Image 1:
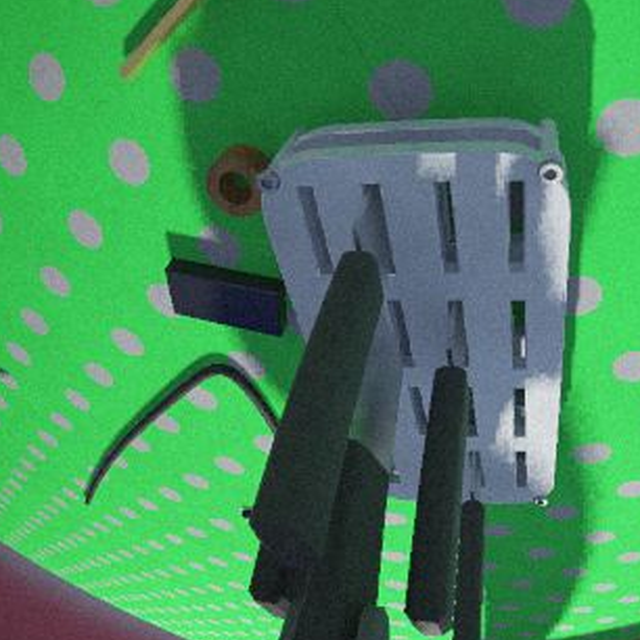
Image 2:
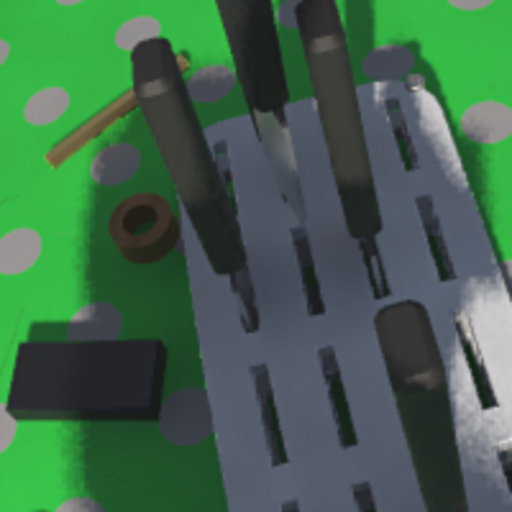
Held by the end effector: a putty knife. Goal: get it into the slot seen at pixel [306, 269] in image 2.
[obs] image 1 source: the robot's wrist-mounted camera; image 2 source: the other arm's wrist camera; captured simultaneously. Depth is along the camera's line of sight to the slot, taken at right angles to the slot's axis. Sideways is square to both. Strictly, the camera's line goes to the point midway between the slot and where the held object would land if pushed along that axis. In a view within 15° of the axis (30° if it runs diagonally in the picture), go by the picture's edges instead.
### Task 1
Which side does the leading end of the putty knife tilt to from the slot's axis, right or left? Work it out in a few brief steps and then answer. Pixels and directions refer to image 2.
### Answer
Leading end at [289, 201]
50 mm back along its center line: [260, 75]
If it were straight, that would be at [250, 77]
The difference has a component of 9.7 px right
At about 4.16 px/mm, that's 9.7 / 4.16 = 2.3 mm
Its rear end leans asin(2.3 / 50) = 3° that way, so its leading end points left
Final answer: left

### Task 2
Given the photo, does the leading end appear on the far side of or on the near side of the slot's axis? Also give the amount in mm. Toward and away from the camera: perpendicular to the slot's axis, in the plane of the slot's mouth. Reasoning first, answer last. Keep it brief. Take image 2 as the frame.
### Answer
Image 2: leading end at [289, 201], slot at [306, 269]
Image 1: leading end at [385, 321], slot at [400, 336]
Let g be the gap along the axis, d the offset away from image 2's camera, and s the offset to the right in image 2
s ≈ 1.2 mm
In image 2 it looks 19.6 mm out along the axis: 0.57 g + 0.82 d = 19.6
In image 1 it looks -3.1 mm out along the axis: 0.73 g - 0.63 d - 0.26 s = -3.1
Solving: g = 10.5 mm, d = 16.6 mm
Final answer: 16.6 mm to the far side

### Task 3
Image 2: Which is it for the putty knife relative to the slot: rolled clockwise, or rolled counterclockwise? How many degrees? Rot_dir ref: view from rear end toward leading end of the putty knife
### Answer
14° counterclockwise
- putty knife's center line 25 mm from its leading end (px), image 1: [372, 391]
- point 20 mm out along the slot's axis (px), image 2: [293, 228]
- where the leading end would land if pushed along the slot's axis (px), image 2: [296, 222]
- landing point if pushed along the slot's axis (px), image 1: [392, 296]

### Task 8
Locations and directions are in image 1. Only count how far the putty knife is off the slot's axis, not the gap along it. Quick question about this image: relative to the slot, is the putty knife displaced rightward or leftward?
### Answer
It's displaced leftward.

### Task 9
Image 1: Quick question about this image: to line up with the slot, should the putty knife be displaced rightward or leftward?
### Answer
It should be displaced rightward.
